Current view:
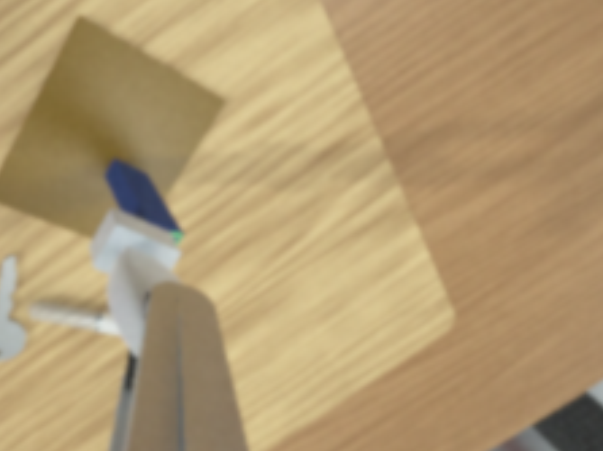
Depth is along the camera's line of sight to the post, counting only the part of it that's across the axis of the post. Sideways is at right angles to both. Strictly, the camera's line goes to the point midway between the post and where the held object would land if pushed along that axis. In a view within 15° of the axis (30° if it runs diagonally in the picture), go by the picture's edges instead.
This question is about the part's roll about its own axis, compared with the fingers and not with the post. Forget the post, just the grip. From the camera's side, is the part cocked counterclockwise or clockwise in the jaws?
clockwise
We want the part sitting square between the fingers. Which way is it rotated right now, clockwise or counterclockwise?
Right now it's rotated clockwise, by 14°.
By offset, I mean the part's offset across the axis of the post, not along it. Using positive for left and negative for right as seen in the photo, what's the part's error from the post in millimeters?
+9 mm
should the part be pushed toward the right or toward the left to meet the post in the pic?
toward the right
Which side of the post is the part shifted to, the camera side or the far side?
The camera side, 4 mm.
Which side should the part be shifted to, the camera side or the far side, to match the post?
The far side, 4 mm.
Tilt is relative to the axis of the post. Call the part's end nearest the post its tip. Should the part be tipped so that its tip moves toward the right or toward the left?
Its tip should move toward the left.
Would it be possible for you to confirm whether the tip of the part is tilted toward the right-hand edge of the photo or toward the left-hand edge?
It is tilted toward the right-hand edge.
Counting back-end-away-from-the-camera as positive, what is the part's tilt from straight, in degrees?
-4 degrees
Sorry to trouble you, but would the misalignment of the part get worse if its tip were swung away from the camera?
Yes
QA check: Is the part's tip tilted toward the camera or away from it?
The tip is tilted 4° away from the camera.
